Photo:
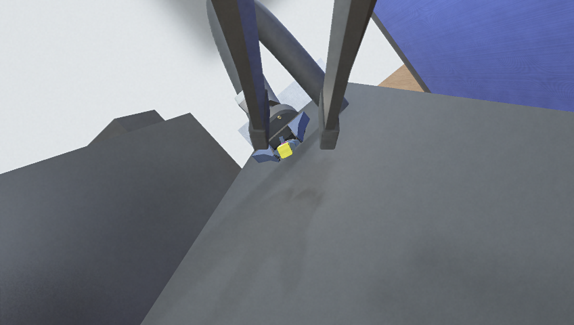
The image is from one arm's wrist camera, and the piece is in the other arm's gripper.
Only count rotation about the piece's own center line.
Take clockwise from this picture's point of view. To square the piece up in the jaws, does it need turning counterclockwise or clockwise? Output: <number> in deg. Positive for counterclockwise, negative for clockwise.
+15
